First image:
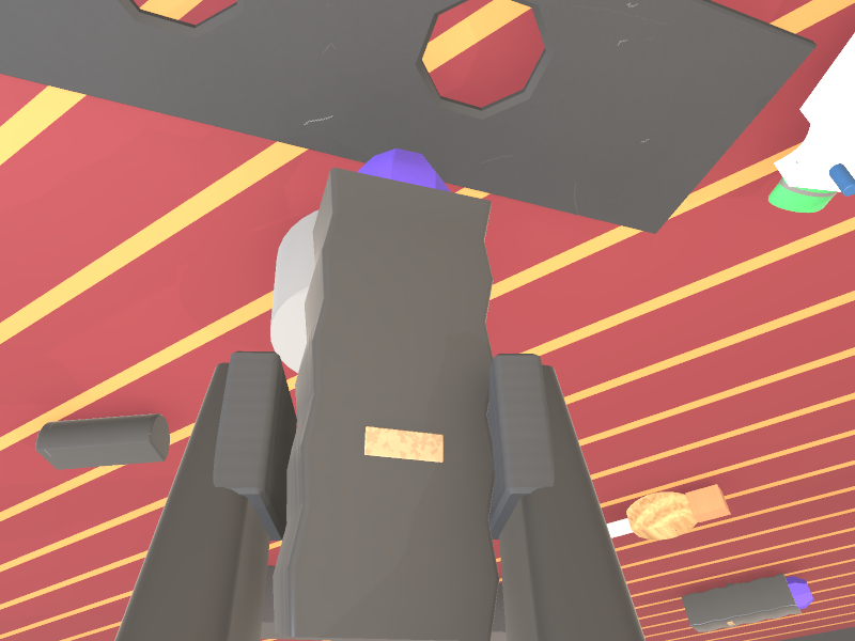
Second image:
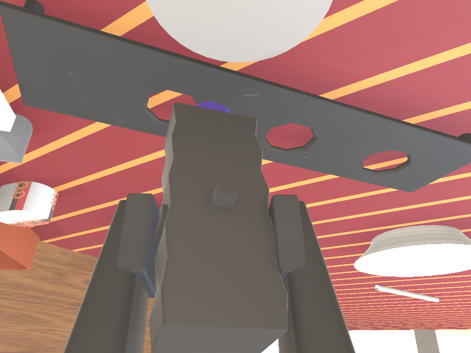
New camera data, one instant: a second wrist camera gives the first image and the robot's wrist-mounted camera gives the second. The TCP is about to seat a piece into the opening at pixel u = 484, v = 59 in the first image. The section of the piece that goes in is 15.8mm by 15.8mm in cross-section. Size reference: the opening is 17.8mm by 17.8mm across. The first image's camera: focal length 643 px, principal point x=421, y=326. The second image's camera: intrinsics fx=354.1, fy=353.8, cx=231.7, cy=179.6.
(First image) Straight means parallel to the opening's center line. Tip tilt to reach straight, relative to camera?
12.5° away from the camera.
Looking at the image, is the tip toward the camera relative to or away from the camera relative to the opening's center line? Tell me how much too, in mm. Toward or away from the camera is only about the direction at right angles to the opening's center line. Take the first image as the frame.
Away, 9.6 mm
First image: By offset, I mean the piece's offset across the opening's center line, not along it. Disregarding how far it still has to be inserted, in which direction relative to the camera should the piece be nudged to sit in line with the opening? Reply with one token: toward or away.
toward
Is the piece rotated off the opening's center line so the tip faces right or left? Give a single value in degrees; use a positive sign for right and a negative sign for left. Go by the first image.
7.9
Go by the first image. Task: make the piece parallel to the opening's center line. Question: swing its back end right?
Yes
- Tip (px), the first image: x=400, y=170
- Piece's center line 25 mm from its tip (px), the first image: x=393, y=314
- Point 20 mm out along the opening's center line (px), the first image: x=504, y=137
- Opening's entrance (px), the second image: x=173, y=110
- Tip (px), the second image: x=208, y=114
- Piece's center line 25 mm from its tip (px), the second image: x=210, y=175
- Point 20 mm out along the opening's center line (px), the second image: x=166, y=160
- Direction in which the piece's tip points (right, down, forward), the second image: [-0.07, -0.75, 0.65]
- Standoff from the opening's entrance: 10.5 mm
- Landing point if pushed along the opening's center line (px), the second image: x=210, y=88
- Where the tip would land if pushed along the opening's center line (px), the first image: x=397, y=130
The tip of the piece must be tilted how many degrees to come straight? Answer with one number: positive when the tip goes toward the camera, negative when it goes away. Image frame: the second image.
+14.4°
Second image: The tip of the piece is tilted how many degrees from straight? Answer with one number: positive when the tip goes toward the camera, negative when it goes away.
-14.4°
